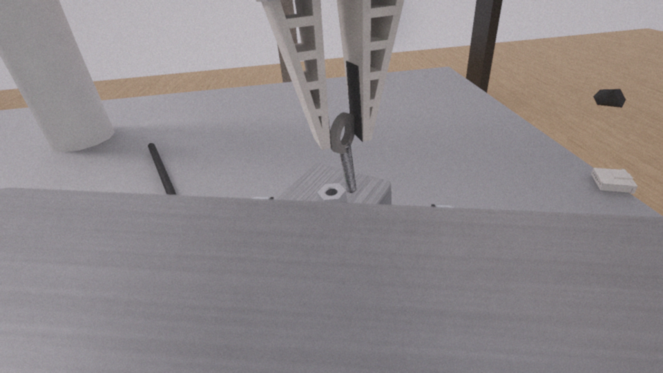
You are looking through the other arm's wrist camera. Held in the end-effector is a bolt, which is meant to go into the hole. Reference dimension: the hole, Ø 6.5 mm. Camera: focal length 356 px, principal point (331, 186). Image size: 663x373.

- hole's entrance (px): (331, 191)
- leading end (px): (351, 189)
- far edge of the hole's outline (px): (331, 187)
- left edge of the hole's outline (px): (325, 192)
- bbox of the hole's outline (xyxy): [325, 187, 337, 195]
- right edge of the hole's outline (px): (337, 190)
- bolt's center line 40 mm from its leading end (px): (342, 131)
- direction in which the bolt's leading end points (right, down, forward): [0.14, 0.67, 0.73]
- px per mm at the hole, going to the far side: 1.1

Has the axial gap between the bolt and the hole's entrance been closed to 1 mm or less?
yes
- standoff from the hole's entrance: 0.6 mm
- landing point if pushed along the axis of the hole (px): (351, 190)
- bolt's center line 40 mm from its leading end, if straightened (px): (343, 122)

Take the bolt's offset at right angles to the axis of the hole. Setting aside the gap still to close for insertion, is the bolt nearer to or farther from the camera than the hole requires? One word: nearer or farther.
nearer

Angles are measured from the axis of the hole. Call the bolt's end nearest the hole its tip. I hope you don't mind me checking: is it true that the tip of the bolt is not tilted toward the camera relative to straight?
Yes

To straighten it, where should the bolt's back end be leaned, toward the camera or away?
It should be leaned away from the camera.
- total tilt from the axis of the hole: 10 degrees
